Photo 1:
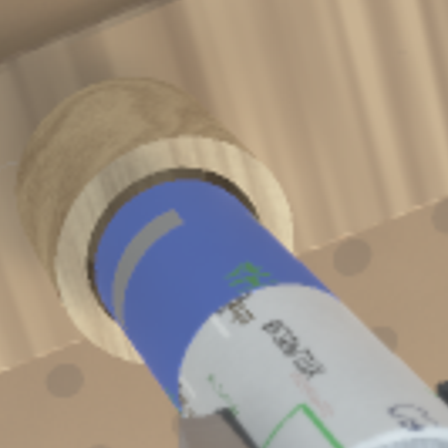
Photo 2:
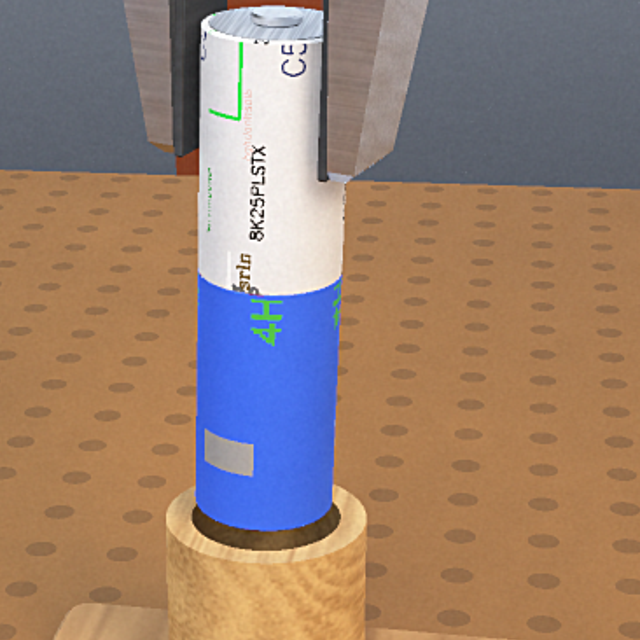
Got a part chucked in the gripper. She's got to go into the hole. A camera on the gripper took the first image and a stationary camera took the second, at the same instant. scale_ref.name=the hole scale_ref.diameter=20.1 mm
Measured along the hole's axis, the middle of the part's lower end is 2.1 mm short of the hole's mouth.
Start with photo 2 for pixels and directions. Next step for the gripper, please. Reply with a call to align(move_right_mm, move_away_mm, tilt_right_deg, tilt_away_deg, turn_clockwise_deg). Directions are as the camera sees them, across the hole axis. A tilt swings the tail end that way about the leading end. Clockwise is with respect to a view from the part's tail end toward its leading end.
align(0.3, -0.5, -2, 1, 0)
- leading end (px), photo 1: (175, 258)
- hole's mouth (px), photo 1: (174, 254)
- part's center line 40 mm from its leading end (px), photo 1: (297, 404)
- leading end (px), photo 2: (263, 500)
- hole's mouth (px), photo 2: (265, 515)
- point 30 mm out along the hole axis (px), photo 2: (265, 306)
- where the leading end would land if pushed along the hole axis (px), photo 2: (263, 514)
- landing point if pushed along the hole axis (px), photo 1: (170, 252)

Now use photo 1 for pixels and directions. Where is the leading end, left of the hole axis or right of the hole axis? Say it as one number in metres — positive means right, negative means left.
-0.0005
